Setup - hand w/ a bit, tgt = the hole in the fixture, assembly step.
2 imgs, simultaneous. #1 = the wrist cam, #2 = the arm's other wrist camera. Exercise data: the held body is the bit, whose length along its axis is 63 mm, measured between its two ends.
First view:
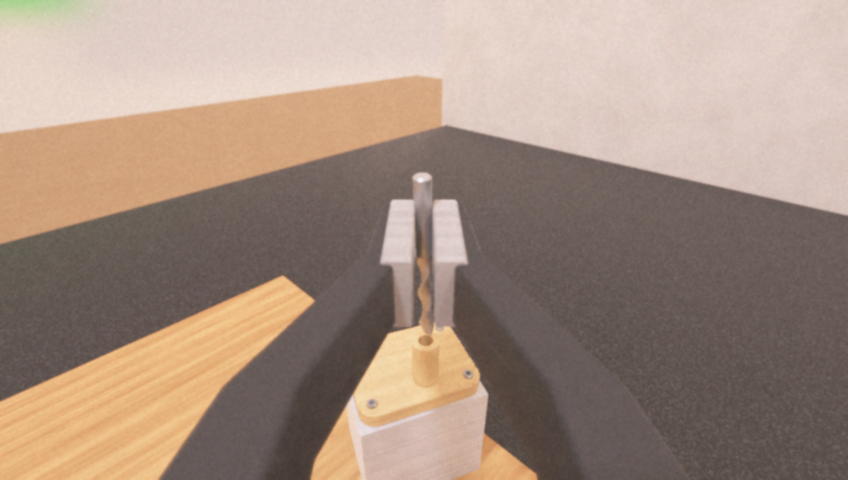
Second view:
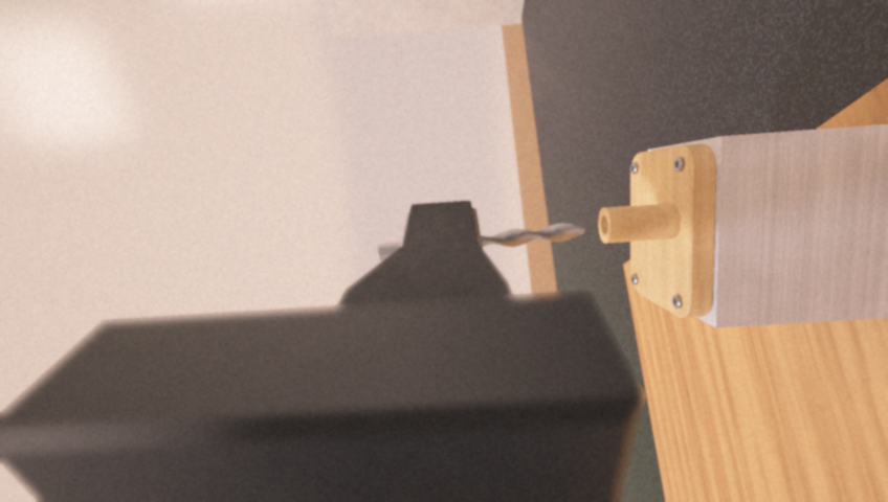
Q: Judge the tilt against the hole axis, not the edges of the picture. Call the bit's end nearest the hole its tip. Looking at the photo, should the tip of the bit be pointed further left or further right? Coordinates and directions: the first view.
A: It should be pointed further left.

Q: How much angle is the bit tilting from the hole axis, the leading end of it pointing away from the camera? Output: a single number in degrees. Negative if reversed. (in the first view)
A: 2

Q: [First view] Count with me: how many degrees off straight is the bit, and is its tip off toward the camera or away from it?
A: 2 degrees, away from the camera.

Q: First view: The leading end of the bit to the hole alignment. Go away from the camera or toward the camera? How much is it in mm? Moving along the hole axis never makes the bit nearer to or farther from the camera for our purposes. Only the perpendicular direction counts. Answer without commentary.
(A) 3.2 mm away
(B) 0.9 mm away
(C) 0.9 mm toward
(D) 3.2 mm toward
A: A

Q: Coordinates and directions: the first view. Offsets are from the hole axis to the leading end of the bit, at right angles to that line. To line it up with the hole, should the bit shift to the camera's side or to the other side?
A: the other side
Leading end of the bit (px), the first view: [426, 330]
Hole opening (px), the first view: [425, 340]
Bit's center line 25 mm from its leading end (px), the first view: [425, 278]
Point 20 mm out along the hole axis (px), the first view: [425, 300]
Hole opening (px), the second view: [604, 225]
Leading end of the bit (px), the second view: [581, 230]
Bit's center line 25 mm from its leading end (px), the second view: [500, 239]
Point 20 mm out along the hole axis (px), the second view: [540, 229]
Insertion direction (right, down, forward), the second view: [1.00, -0.07, -0.04]
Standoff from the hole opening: 8.0 mm
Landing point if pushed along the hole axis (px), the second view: [607, 228]
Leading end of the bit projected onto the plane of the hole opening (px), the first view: [426, 346]
